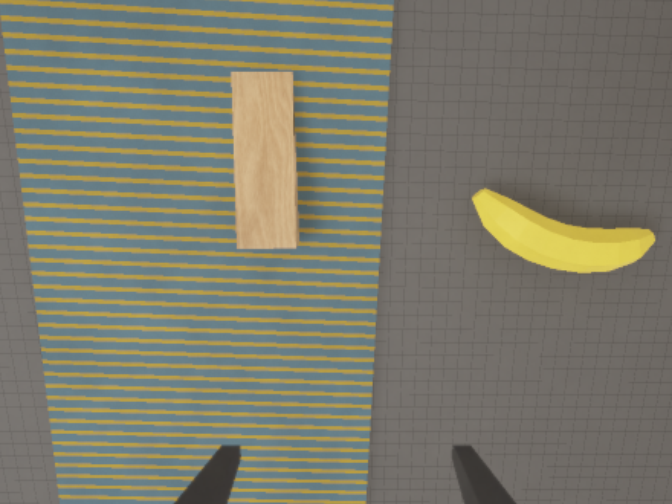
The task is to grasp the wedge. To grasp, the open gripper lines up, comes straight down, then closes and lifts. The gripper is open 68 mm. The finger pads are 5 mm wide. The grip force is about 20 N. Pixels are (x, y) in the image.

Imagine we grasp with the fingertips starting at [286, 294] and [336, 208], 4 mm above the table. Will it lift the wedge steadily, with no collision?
No.
